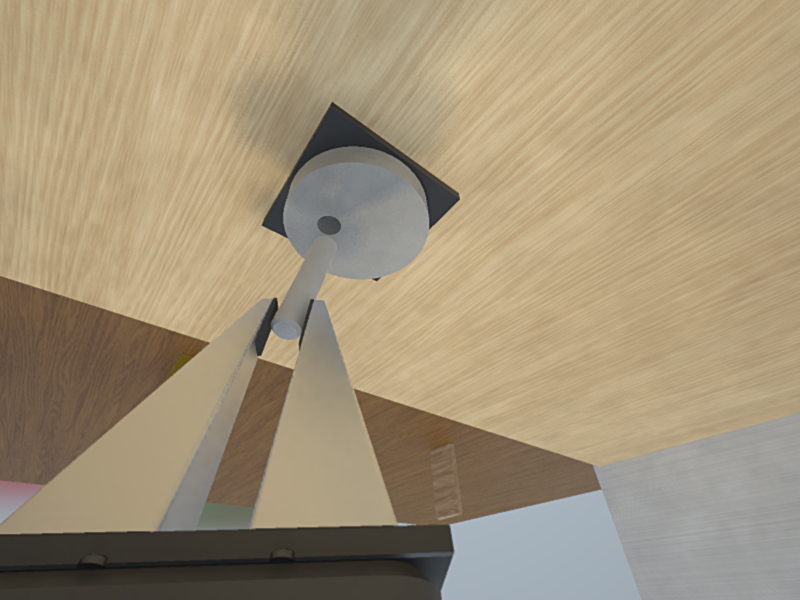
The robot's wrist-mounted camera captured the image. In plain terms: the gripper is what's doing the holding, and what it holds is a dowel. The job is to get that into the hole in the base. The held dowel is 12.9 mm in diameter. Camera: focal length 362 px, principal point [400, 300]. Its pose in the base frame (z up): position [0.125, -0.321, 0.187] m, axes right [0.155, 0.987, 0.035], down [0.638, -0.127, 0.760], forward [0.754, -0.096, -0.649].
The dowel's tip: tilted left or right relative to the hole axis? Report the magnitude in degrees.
9 deg right

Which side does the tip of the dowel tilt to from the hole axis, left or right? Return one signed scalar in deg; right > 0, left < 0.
+9

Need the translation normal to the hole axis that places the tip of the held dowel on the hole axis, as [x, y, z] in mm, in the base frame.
[1.5, -0.5, 0.0]

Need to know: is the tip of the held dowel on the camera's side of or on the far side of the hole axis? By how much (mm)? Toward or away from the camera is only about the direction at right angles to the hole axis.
2 mm to the camera's side

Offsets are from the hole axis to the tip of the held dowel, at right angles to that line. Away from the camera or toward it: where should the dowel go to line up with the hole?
Away from it

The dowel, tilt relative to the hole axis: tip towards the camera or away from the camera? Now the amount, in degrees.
8 deg away

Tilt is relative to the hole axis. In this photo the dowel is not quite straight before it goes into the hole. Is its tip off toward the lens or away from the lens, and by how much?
Away from the lens, 8°

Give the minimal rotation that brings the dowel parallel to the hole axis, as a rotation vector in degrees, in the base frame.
[-5, 11, 0]

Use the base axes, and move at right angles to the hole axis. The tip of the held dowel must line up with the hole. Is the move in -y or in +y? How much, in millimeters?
1 mm -y

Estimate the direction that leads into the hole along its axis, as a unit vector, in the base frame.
[0.00, 0.00, -1.00]

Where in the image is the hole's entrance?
[329, 225]

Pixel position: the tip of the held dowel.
[326, 244]

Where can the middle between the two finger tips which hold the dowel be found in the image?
[294, 304]

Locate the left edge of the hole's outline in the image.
[317, 223]

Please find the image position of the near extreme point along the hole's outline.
[330, 216]

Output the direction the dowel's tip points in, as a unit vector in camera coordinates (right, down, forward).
[0.09, -0.63, 0.77]

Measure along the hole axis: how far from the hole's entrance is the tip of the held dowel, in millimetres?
19 mm

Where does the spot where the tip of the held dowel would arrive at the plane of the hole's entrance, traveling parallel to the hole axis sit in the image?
[329, 223]

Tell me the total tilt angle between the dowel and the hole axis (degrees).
12
